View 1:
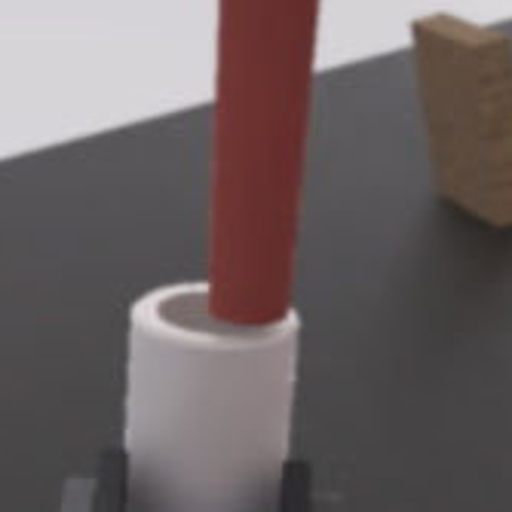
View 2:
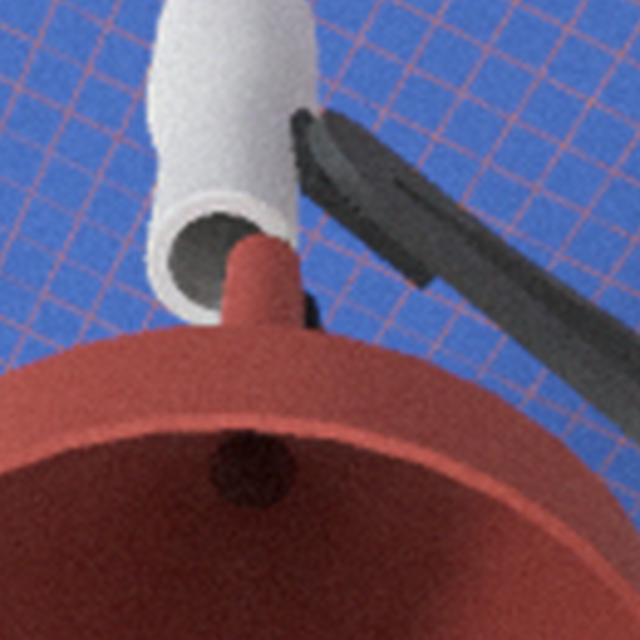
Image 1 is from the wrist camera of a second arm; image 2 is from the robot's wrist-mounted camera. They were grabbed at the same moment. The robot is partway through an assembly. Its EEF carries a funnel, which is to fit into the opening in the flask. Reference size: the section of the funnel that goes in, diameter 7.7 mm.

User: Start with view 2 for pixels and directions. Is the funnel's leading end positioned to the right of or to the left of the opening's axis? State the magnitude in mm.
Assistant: Right, 4 mm
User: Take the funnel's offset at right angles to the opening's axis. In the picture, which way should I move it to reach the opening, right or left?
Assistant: left
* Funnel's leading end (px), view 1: [248, 311]
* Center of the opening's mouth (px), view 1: [215, 312]
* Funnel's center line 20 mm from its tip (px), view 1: [266, 47]
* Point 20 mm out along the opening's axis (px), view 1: [232, 54]
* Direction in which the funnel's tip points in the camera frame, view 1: [-0.02, 0.88, 0.48]
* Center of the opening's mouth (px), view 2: [222, 262]
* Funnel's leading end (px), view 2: [264, 267]
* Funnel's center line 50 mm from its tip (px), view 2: [246, 586]
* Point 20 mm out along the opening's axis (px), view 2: [215, 367]
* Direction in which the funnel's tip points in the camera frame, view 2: [0.01, -0.42, 0.91]
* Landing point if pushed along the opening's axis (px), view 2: [264, 261]
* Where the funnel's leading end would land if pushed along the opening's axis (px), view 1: [247, 326]
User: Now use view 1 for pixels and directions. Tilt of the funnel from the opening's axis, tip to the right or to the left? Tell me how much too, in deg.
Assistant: Right, 0.4°
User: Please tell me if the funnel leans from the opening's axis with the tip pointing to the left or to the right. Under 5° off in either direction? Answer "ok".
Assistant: ok
